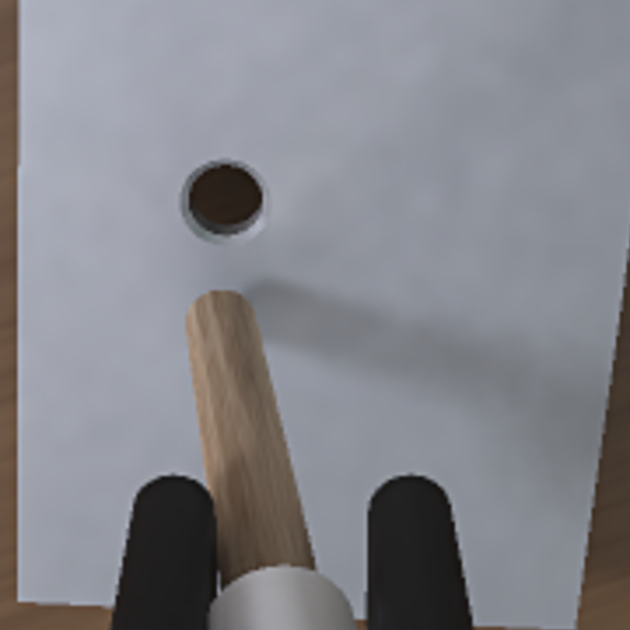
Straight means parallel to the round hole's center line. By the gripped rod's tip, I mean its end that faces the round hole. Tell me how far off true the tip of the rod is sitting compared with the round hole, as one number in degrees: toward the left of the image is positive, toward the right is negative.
7°

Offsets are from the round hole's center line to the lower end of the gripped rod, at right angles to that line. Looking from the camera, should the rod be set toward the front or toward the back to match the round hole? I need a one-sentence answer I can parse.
It should be set toward the front.

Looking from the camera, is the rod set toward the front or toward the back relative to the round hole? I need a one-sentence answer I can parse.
It is set toward the back.
